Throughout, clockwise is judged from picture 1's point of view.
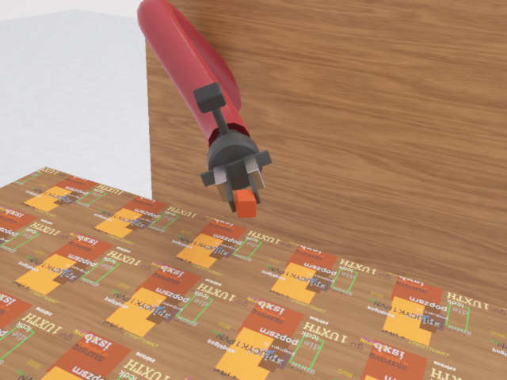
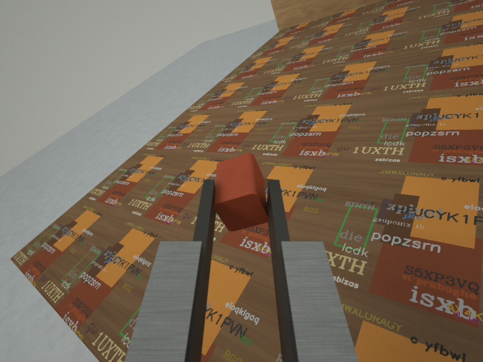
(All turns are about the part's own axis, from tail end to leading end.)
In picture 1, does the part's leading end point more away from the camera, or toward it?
Toward
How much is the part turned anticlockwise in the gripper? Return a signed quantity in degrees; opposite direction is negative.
-21
